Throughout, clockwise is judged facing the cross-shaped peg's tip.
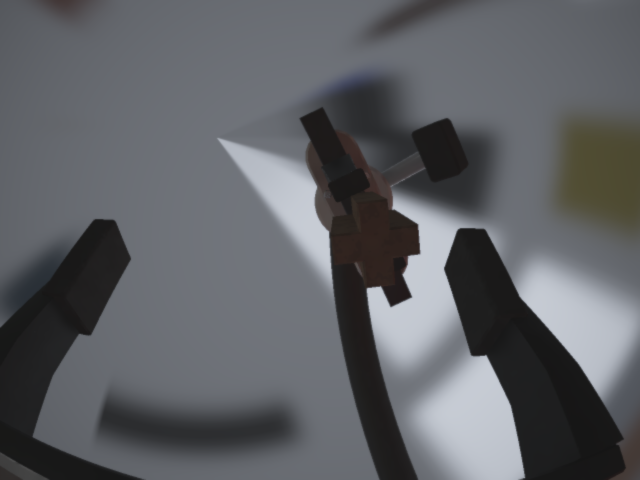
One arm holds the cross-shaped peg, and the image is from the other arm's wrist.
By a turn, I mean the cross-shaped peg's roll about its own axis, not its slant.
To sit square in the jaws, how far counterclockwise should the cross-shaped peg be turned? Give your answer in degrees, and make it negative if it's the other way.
19
